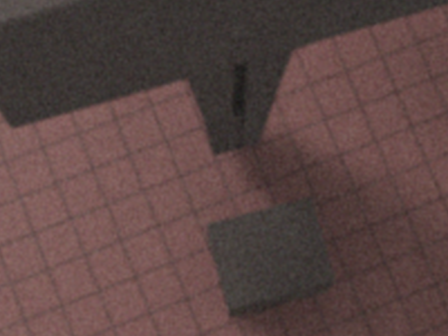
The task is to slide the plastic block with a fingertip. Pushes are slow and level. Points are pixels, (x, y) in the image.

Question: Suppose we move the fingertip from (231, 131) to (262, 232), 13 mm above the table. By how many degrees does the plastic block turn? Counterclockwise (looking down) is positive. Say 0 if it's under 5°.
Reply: 0
